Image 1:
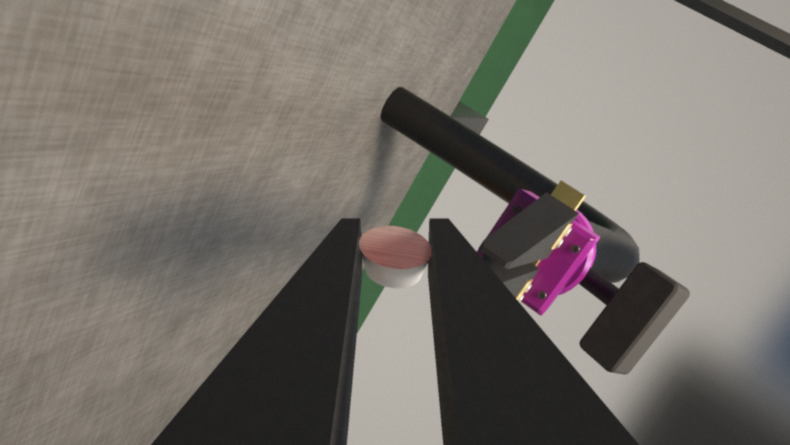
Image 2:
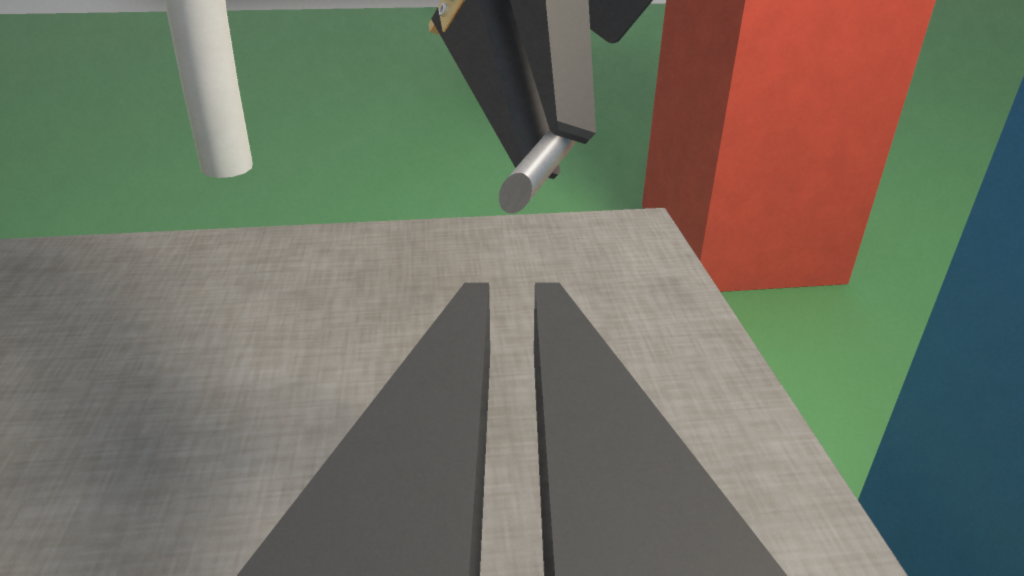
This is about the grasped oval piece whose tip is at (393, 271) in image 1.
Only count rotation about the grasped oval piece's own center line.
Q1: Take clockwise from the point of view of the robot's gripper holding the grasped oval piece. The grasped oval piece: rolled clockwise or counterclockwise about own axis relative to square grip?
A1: clockwise
